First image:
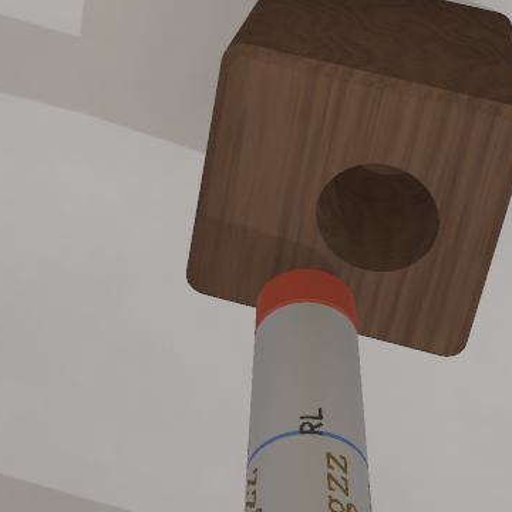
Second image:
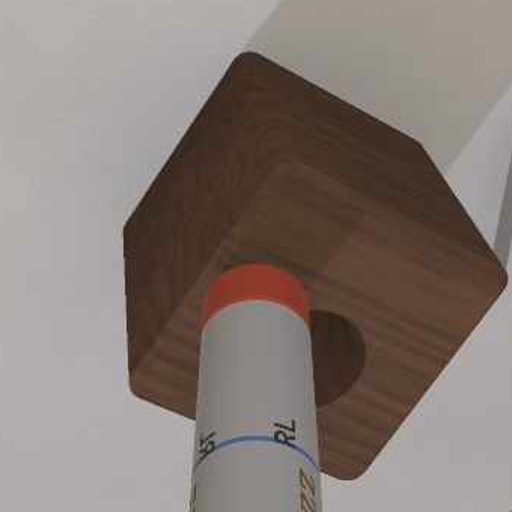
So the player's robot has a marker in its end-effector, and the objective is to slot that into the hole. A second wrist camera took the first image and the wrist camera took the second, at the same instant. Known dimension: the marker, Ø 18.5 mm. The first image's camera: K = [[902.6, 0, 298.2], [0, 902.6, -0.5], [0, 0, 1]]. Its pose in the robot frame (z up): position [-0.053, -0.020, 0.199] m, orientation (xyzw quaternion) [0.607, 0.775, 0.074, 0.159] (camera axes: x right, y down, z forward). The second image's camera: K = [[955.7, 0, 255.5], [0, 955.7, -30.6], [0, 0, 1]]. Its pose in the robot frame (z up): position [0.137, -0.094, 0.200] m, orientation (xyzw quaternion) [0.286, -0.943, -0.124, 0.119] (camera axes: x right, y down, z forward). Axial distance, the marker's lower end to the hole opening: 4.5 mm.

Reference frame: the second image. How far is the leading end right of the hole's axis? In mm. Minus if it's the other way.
-6.3
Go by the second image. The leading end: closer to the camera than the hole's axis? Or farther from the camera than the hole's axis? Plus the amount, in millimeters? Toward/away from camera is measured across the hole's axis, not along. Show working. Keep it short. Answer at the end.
The second image: leading end at (255, 301), hole at (308, 361)
The first image: leading end at (305, 304), hole at (376, 218)
Let g be the gap along the axis, d the offset away from the second image's camera, and s the offset to the right in the second image
s ≈ -6.3 mm
In the second image it looks -12.1 mm out along the axis: 0.66 g + 0.75 d + 0.02 s = -12.1
In the first image it looks 17.6 mm out along the axis: 0.53 g - 0.56 d - 0.64 s = 17.6
Solving: g = 4.5 mm, d = -19.9 mm
=> Closer, 19.9 mm
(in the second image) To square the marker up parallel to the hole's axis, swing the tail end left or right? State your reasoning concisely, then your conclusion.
Leading end at (255, 301)
30 mm back along its center line: (255, 446)
If it were straight, that would be at (286, 428)
The difference has a component of 35.0 px left
At about 6.75 px/mm, that's 35.0 / 6.75 = 5.2 mm
Its tail end leans asin(5.2 / 30) = 10° that way, so its leading end points right
=> Right
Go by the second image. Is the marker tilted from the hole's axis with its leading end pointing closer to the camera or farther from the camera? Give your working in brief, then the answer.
If it were straight, the marker would be seen about 38° from end-on
It's seen about 43° from end-on
Its tail end leans 43 - 38 = 5° farther from the camera, so its leading end points closer to the camera
=> Closer
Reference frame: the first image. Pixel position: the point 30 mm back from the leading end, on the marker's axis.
(307, 440)
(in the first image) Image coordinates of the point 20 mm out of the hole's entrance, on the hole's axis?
(367, 284)
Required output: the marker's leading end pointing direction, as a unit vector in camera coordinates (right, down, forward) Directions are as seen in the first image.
[0.00, -0.40, 0.91]
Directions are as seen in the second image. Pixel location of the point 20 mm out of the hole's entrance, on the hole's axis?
(332, 441)
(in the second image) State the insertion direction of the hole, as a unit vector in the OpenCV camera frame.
[-0.15, -0.30, 0.94]
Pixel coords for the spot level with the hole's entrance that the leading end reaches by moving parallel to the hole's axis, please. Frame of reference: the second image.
(252, 285)
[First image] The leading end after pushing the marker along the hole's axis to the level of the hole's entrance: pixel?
(309, 289)
